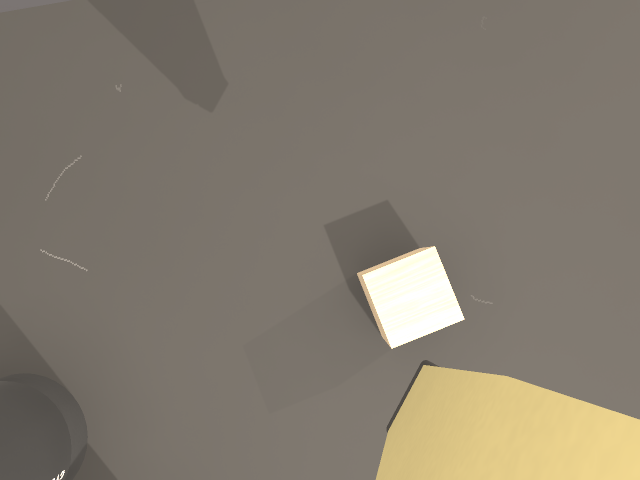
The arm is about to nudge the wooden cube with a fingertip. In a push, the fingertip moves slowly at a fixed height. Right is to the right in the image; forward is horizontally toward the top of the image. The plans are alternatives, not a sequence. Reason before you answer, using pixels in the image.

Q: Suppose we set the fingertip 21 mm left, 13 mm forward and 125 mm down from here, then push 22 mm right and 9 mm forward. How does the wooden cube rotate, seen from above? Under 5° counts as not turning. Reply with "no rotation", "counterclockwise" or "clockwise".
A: Center of mass: (406, 294)
Path: (319, 293) to (373, 271)
Looking along the push, its line passes 14 mm left of the center of mass.
Pushing on the left turns it clockwise.
Answer: clockwise

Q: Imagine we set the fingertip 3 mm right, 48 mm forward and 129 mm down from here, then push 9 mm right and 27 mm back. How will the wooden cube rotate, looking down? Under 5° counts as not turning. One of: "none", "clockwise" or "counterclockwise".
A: Center of mass: (406, 294)
Path: (375, 210) to (396, 273)
The line of the push goes through the center of mass.
That leaves almost no lever to turn it.
Answer: none

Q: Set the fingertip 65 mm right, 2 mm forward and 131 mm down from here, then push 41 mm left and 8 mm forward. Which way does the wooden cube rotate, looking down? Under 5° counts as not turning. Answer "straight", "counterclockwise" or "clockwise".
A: Center of mass: (406, 294)
Path: (522, 318) to (426, 298)
The line of the push goes through the center of mass.
The fingertip meets that side 33° from head-on, so it slides along it, and the force ends up left of the center of mass.
That turns it clockwise.
Answer: clockwise

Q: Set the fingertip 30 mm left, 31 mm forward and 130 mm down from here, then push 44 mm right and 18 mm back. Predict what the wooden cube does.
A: Center of mass: (406, 294)
Path: (298, 250) to (402, 293)
The line of the push goes through the center of mass.
That leaves almost no lever to turn it.
Answer: It slides along with almost no turn.

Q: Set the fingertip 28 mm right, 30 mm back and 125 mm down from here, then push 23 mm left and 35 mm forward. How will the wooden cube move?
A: Center of mass: (406, 294)
Path: (439, 399) to (382, 314)
Looking along the push, its line passes 13 mm left of the center of mass.
Pushing on the left turns it clockwise.
Answer: It slides, and turns clockwise by about 50° (seen from above).
